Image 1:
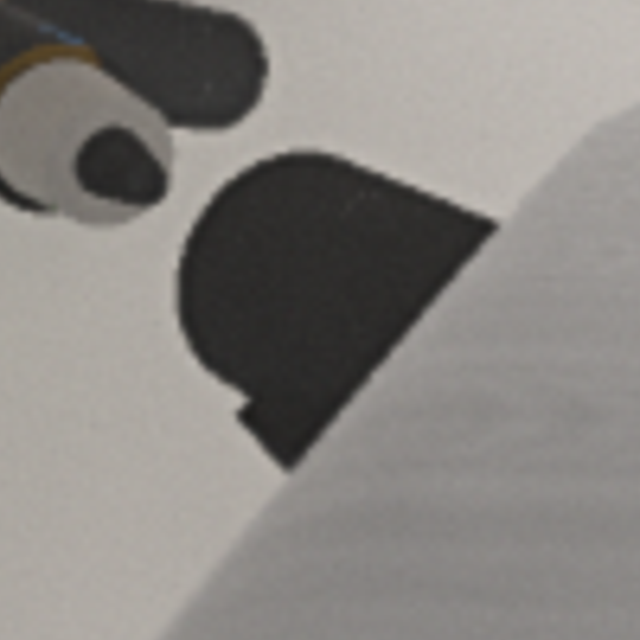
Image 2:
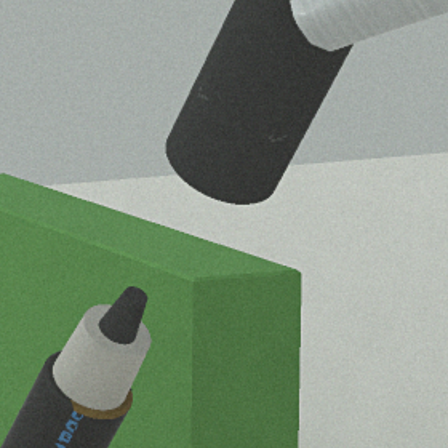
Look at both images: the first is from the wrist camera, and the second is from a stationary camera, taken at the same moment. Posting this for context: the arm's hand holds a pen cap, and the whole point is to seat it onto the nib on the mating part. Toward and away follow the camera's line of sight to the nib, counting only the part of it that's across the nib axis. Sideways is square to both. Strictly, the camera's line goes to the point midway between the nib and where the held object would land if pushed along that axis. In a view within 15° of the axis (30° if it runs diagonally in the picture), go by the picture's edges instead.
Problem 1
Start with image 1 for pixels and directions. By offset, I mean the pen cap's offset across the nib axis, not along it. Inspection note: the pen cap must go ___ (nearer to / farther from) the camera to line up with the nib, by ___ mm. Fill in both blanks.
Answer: Farther from, 1.7 mm

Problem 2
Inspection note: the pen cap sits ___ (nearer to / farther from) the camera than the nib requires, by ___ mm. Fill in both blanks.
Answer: Nearer to, 1.7 mm

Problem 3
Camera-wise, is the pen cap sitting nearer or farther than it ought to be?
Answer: nearer

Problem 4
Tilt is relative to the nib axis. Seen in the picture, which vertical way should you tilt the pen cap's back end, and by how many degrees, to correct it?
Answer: Down, 3°

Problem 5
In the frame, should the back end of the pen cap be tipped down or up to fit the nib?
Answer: down

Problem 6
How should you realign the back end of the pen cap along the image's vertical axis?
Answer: Tilt it down
